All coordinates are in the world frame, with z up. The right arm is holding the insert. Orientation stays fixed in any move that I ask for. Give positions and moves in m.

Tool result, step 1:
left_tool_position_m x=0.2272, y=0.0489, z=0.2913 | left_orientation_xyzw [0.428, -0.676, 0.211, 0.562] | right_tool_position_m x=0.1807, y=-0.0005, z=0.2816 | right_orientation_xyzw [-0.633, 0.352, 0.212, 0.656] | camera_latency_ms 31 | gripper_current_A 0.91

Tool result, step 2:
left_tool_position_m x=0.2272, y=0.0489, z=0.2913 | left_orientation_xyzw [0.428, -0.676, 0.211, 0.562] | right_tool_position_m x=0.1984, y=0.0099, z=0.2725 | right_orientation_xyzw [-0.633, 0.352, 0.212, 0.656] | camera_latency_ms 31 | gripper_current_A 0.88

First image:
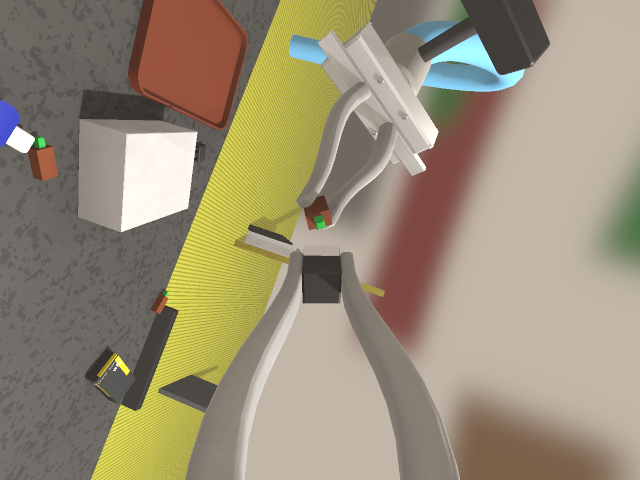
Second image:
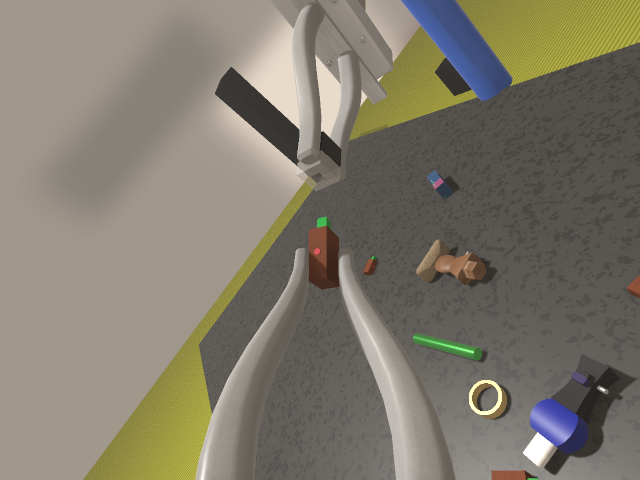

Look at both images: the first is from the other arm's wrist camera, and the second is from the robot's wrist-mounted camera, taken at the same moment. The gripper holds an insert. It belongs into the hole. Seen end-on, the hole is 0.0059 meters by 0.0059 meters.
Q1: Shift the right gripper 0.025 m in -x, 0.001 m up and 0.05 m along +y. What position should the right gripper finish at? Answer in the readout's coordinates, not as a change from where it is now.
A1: x=0.1734, y=0.0599, z=0.2735

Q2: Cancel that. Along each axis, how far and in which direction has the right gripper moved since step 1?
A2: x=0.0177, y=0.0104, z=-0.0091

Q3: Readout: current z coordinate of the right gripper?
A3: 0.2725
